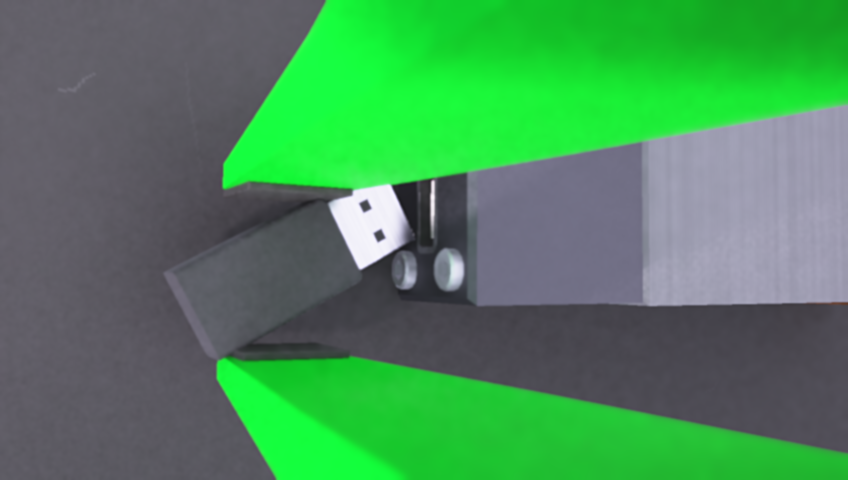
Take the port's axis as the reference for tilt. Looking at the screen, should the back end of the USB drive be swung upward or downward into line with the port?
upward
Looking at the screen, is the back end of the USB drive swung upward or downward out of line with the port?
downward
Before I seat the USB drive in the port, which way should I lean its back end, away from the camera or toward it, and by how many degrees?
Away from the camera, by 2.8 degrees.
